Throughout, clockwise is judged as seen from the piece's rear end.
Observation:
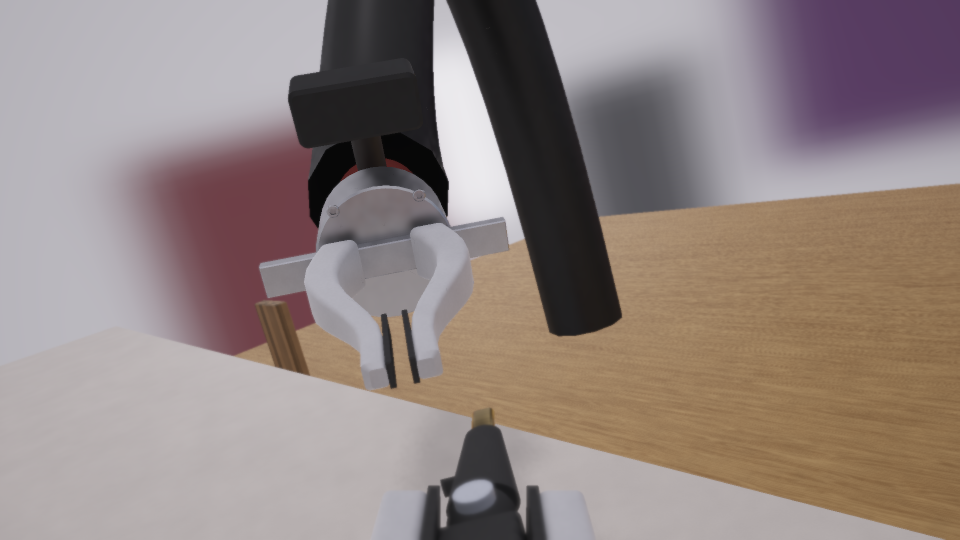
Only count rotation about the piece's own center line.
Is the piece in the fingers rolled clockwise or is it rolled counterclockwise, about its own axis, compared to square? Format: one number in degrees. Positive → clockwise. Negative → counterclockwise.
-15
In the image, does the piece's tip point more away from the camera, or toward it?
Away
